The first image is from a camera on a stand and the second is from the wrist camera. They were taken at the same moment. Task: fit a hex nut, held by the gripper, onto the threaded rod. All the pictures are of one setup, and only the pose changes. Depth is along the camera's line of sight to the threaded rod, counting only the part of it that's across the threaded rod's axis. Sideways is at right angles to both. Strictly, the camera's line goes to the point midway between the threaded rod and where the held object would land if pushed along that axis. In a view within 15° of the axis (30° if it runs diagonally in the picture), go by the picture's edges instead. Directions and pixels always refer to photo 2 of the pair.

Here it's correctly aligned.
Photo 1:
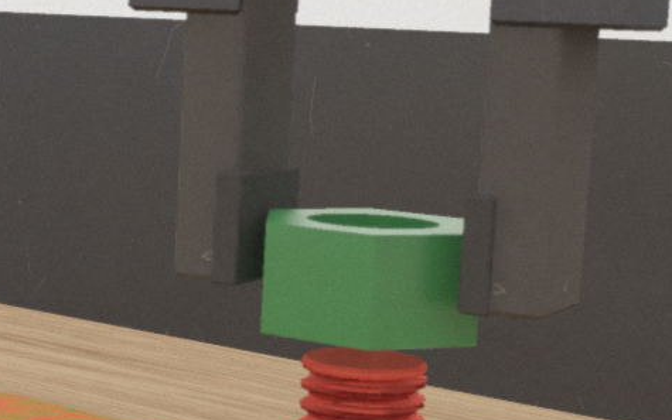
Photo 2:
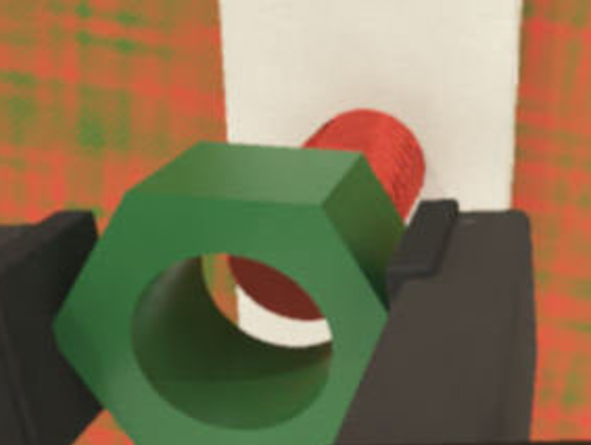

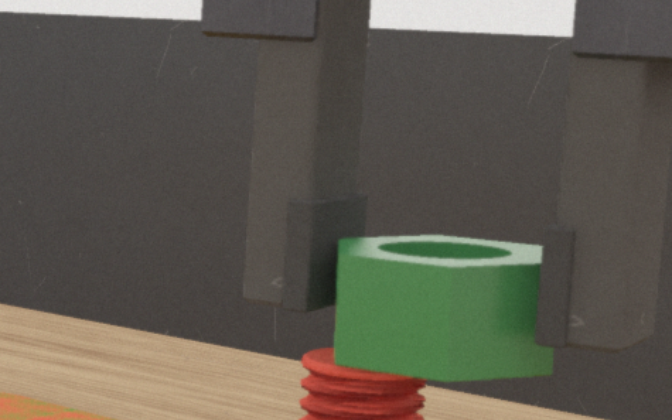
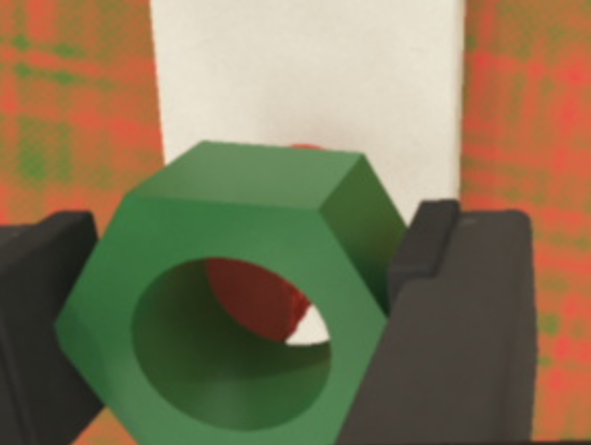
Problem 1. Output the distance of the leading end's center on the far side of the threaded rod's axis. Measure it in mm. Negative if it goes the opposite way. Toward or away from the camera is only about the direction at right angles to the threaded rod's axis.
-12.7
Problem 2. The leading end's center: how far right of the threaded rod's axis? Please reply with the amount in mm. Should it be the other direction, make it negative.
+5.1

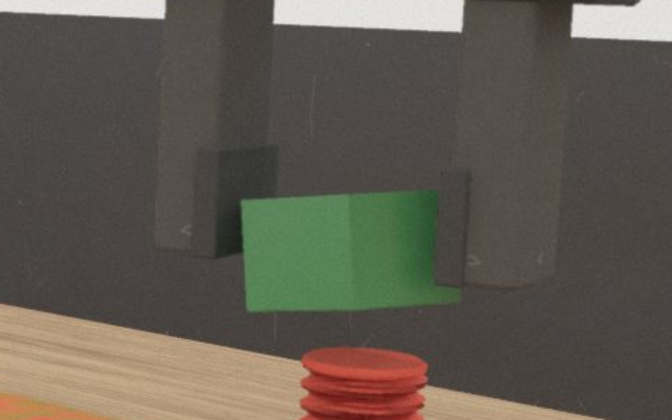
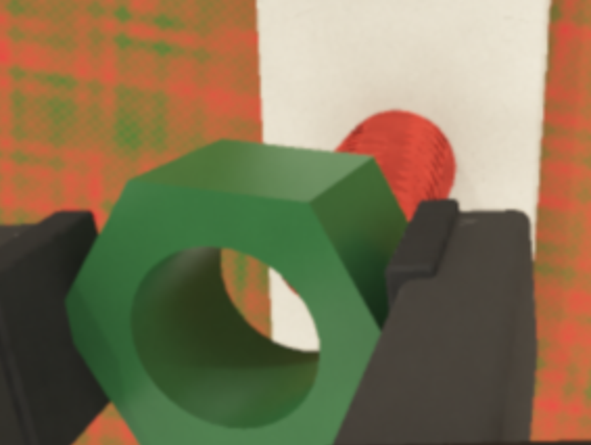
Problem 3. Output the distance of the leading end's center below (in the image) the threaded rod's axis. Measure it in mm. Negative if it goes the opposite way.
-1.0
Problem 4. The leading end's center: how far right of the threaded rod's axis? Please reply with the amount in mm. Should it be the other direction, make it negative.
-3.6
